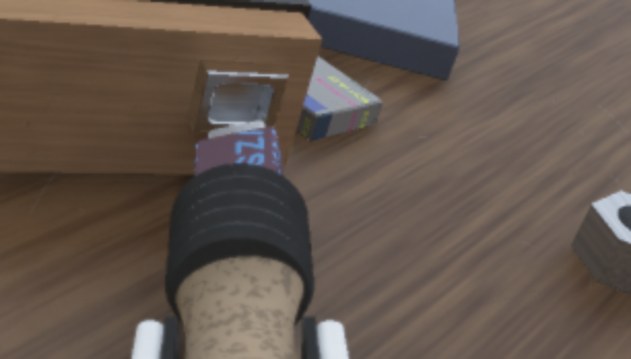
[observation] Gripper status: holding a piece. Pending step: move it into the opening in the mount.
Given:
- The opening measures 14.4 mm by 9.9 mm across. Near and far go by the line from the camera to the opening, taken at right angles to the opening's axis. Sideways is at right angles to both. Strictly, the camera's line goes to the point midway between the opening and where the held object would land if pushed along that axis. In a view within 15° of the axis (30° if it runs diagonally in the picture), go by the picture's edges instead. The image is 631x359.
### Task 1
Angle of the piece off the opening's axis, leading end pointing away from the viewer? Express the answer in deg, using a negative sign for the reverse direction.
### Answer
12

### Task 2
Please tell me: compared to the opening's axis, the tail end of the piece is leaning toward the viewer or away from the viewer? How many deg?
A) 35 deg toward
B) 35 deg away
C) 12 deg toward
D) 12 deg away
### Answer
C

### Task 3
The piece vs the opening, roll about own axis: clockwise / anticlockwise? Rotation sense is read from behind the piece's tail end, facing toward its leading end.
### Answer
Anticlockwise

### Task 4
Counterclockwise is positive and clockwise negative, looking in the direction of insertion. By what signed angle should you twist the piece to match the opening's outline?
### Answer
-26°

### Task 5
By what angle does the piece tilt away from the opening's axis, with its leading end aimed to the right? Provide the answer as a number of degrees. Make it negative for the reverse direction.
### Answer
14

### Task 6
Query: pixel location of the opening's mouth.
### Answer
(241, 104)

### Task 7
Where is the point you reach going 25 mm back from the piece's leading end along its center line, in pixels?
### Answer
(239, 202)

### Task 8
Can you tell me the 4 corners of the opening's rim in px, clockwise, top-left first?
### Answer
(216, 83), (275, 86), (265, 123), (207, 122)

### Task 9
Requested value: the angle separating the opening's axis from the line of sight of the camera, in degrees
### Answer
37

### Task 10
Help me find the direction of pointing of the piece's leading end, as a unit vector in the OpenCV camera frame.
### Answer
[0.00, -0.59, 0.81]

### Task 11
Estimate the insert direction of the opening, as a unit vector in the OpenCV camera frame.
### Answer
[-0.31, -0.62, 0.72]

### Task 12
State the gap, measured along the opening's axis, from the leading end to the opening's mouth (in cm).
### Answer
1.27

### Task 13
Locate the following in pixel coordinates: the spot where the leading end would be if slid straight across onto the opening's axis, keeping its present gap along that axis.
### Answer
(259, 133)

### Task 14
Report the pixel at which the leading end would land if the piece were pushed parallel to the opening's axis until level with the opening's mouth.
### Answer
(222, 110)
